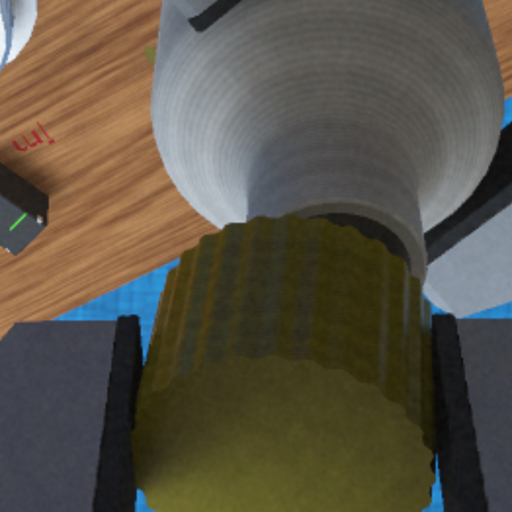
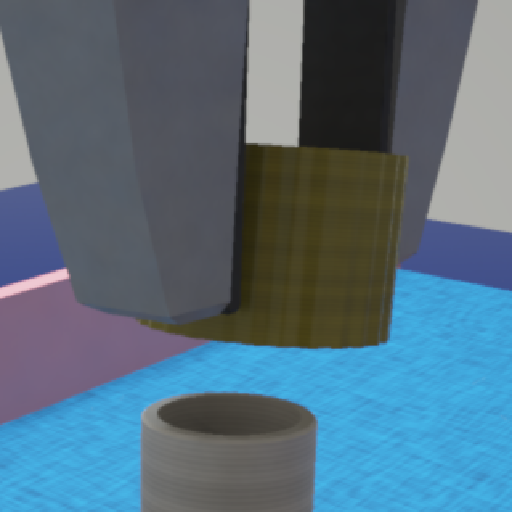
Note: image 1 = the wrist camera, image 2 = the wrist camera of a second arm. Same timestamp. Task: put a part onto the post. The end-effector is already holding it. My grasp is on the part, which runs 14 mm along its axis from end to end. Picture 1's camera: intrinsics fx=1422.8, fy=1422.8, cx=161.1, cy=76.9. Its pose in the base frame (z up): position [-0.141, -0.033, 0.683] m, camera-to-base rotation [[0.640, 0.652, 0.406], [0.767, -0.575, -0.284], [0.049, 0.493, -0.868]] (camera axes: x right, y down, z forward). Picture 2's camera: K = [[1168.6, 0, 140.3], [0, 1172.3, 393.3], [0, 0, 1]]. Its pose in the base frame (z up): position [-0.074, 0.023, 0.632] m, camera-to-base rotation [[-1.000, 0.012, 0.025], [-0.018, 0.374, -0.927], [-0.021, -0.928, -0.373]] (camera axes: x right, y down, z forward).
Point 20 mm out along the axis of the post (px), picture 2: [236, 156]
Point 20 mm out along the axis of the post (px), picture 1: [350, 471]
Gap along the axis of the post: 6.5 mm
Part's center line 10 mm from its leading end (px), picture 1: [283, 423]

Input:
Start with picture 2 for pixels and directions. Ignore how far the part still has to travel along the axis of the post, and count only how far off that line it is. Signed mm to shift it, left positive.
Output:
2.3 mm
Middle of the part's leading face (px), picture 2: [261, 327]

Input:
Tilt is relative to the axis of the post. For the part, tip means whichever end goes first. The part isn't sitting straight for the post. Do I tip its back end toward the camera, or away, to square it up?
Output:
Toward

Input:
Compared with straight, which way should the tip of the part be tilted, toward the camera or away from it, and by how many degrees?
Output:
Away from the camera, 4°
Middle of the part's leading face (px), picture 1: [294, 322]
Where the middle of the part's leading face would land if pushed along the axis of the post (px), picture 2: [258, 406]
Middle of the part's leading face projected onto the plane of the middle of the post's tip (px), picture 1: [292, 265]

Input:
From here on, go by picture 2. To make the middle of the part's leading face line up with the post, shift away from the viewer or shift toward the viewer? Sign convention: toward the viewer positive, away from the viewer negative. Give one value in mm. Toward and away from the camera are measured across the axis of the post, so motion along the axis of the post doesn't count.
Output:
+2.5

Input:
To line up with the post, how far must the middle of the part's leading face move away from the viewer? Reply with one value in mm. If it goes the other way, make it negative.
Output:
-2.5
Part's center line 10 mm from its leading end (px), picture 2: [272, 200]
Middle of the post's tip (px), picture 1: [336, 271]
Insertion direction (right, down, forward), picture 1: [0.06, -0.54, 0.84]
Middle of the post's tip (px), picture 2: [229, 414]
